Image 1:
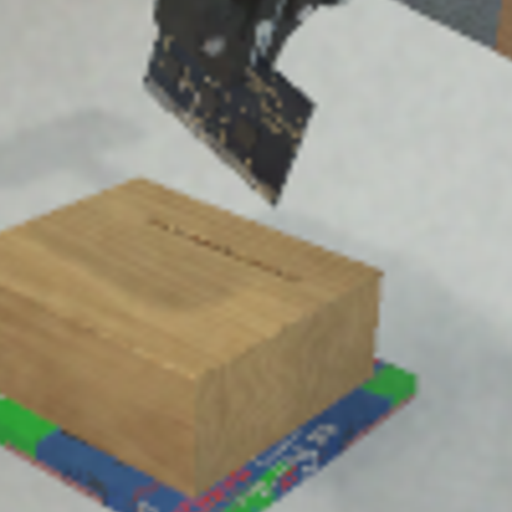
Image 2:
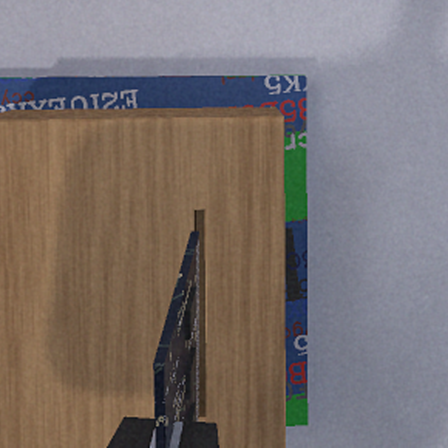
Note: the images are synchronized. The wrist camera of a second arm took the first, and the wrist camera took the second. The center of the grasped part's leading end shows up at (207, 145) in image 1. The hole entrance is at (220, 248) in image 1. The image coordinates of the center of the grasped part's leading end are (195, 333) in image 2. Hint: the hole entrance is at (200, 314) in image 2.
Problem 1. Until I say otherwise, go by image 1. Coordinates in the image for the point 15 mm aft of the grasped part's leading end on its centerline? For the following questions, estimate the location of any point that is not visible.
(222, 99)

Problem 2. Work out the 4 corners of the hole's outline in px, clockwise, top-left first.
(145, 220), (151, 217), (301, 279), (295, 282)

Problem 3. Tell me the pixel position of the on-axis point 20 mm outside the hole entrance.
(224, 176)

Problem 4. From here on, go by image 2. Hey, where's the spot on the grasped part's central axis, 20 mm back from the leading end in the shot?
(176, 415)

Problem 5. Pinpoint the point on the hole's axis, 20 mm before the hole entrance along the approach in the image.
(196, 350)

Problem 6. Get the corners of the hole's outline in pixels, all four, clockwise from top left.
(194, 210), (204, 210), (206, 417), (196, 418)

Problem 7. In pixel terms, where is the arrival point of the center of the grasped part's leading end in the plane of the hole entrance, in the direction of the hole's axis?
(200, 289)

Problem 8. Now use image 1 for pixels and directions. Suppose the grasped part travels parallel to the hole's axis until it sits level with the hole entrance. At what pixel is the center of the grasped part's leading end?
(202, 241)

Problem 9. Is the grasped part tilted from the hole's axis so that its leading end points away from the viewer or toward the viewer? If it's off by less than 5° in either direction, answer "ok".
Away

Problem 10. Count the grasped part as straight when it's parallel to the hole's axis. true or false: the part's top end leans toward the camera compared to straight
true

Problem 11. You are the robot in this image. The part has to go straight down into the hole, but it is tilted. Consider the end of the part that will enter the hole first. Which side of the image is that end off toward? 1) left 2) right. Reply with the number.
1

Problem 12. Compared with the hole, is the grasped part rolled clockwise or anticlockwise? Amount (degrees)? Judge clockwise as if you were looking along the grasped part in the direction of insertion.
Clockwise, 3°

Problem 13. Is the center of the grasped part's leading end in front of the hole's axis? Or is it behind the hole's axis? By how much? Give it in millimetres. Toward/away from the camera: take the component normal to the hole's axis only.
Behind, 4.0 mm

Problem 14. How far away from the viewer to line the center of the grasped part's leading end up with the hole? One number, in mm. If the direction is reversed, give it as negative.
-4.0

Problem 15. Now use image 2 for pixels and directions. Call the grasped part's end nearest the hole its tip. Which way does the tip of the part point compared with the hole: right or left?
Right

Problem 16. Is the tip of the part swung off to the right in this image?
Yes.
